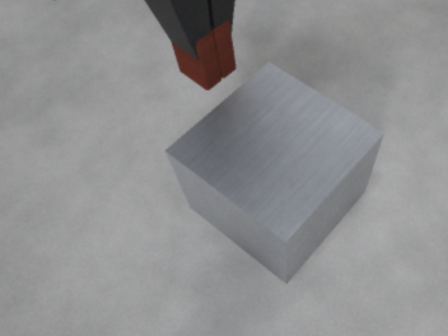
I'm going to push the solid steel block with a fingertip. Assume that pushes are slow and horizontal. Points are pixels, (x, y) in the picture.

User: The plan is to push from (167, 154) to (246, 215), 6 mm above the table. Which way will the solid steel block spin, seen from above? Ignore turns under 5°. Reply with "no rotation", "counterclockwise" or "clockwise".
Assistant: counterclockwise
